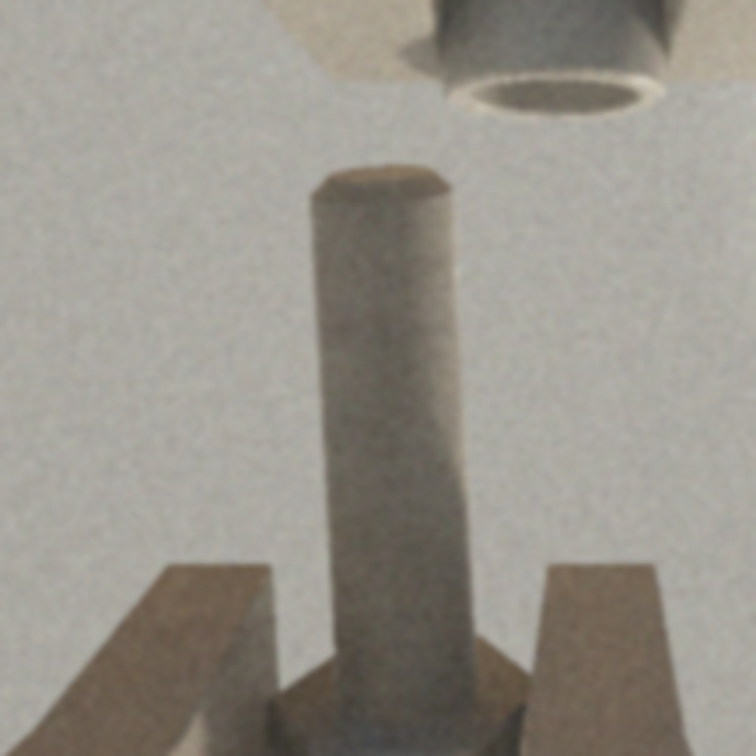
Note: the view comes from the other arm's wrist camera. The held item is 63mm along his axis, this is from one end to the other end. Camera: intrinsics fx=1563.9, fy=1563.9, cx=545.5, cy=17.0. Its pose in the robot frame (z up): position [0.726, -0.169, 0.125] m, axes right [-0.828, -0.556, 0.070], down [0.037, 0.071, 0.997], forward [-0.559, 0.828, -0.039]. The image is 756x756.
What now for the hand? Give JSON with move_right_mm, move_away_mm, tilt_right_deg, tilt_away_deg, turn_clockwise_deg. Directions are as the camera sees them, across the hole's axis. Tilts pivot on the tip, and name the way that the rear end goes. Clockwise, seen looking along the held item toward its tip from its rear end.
{"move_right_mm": 12.9, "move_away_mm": -12.1, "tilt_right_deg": -3, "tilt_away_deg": -18, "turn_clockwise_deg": 0}

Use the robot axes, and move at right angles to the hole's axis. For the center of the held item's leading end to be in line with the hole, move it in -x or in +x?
-x

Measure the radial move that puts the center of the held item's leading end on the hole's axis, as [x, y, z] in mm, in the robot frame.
[-5.2, -16.9, -1.6]

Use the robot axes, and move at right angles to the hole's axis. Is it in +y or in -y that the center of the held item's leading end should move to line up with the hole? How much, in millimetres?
-y, 17 mm

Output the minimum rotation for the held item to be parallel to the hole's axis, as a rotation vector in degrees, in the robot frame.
[14, 12, -1]

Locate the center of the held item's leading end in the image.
[380, 172]

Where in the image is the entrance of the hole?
[553, 98]

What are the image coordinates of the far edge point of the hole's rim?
[549, 115]

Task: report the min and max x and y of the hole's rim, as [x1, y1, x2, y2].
[469, 80, 637, 115]

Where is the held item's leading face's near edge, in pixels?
[378, 180]

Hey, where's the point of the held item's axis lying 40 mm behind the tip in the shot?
[406, 669]

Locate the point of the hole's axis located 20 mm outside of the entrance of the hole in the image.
[555, 383]

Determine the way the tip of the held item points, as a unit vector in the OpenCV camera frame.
[-0.05, -1.00, -0.05]

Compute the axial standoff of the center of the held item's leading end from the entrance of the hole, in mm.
3 mm

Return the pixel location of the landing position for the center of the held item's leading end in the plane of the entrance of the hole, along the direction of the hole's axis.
[381, 129]

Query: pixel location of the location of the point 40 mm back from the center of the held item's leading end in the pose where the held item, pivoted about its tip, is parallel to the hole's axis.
[367, 723]

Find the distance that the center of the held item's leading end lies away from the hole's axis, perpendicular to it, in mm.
18 mm
